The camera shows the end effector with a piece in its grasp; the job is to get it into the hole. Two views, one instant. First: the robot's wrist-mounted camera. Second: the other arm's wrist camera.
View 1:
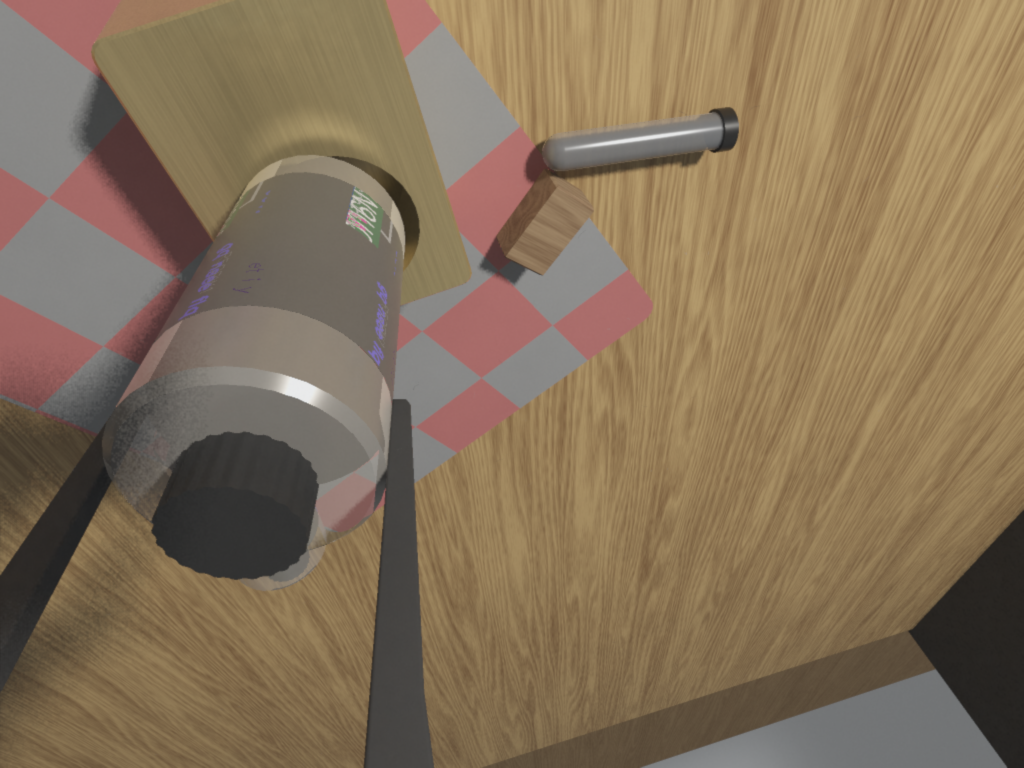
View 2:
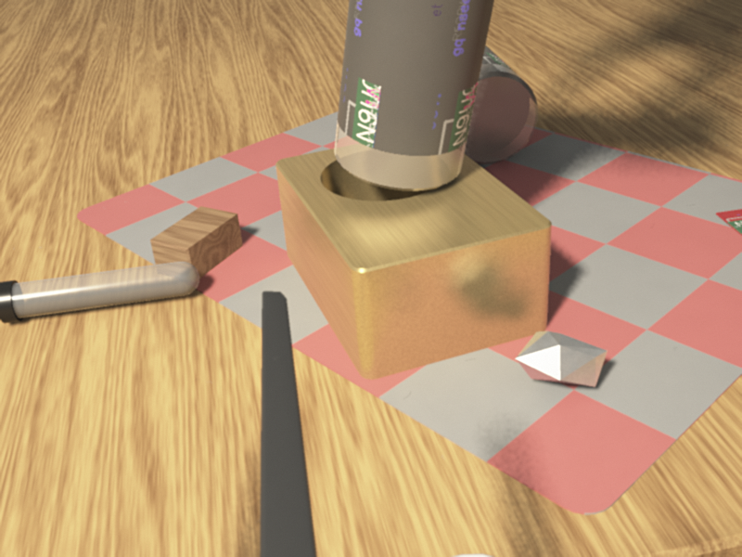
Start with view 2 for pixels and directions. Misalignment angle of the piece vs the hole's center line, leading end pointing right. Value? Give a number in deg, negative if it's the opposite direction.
-10

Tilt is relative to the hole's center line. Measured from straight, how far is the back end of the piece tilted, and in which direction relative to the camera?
4°, toward the camera

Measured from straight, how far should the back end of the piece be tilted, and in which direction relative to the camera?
4°, away from the camera
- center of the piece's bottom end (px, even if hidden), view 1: (323, 233)
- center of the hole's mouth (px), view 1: (340, 233)
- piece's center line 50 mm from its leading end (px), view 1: (295, 327)
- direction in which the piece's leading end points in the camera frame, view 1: [-0.10, -0.63, 0.77]
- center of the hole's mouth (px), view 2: (384, 172)
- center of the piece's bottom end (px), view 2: (397, 161)
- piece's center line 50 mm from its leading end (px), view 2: (416, 30)
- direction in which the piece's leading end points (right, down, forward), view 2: [-0.11, 0.82, 0.56]
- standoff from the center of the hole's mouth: 5.7 mm
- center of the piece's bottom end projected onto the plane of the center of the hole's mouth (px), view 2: (398, 175)
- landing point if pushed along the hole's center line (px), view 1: (322, 223)

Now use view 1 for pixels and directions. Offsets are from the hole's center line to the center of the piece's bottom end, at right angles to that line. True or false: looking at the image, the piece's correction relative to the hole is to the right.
True
